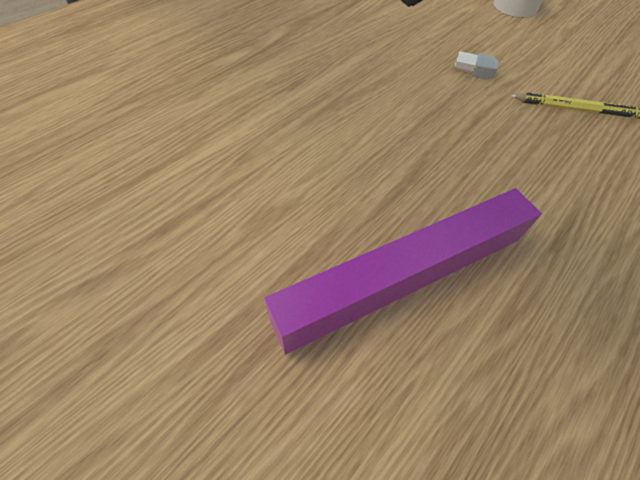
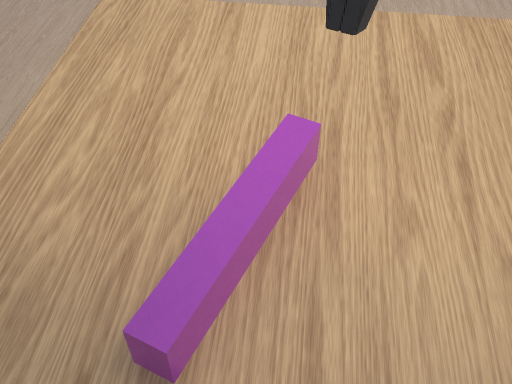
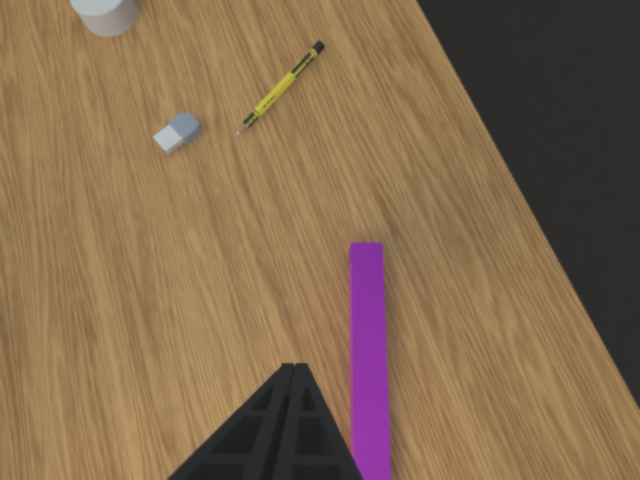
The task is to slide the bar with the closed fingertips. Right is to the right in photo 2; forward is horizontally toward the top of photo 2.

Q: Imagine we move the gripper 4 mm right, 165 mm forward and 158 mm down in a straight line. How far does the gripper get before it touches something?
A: About 211 mm
